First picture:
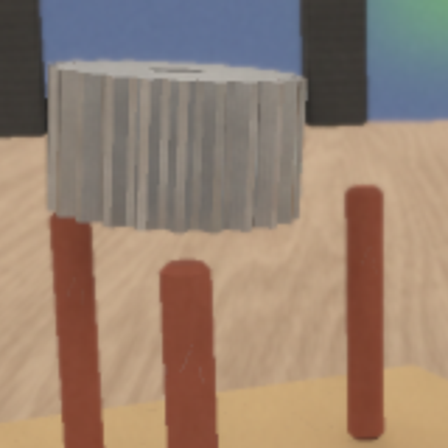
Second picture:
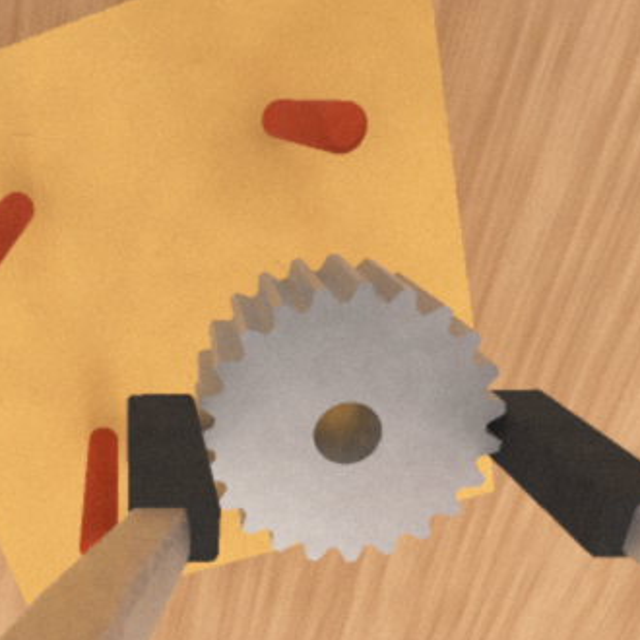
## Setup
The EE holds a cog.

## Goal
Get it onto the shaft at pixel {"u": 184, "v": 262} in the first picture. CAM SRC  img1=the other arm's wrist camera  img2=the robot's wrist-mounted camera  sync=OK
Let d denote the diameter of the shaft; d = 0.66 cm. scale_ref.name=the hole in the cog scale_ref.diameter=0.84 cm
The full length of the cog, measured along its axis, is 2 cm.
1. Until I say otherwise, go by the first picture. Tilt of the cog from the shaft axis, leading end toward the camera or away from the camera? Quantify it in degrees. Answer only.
away, 1 degree
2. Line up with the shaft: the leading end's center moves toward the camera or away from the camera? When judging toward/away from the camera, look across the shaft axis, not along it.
toward
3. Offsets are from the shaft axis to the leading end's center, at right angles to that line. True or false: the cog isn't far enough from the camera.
False
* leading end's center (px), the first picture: (173, 210)
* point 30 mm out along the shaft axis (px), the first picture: (174, 15)
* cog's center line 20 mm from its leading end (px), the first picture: (177, 73)
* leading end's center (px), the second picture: (319, 381)
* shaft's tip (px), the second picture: (344, 128)
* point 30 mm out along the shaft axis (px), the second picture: (430, 140)
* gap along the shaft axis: 1.6 mm
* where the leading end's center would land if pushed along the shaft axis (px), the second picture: (317, 377)
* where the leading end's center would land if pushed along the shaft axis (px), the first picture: (173, 220)
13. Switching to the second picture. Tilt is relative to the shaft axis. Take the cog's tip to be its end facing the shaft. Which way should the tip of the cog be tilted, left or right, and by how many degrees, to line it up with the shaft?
Left, 4 degrees
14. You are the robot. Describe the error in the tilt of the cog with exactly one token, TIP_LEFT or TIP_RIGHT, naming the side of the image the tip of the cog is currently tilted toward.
TIP_RIGHT
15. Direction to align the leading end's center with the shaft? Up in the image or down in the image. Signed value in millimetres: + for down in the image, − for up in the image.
-34.9
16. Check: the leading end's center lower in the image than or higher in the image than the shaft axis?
lower
